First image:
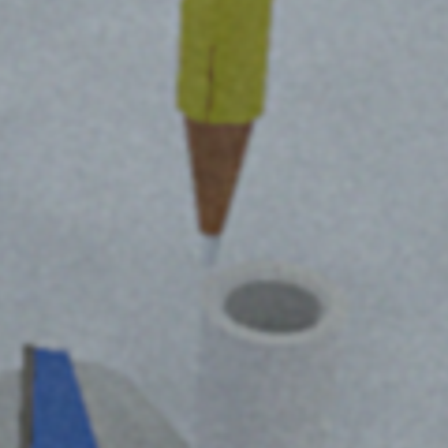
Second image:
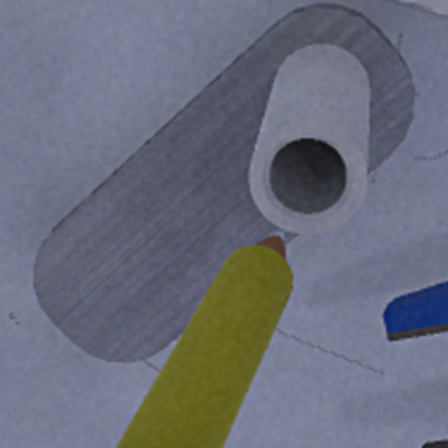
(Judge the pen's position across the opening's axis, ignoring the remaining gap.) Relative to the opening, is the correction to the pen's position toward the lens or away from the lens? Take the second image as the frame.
Toward the lens
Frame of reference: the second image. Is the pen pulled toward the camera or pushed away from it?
pushed
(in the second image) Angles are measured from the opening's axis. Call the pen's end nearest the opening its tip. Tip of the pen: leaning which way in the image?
Right
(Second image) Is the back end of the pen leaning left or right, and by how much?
Left, 6°
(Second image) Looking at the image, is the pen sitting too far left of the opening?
Yes
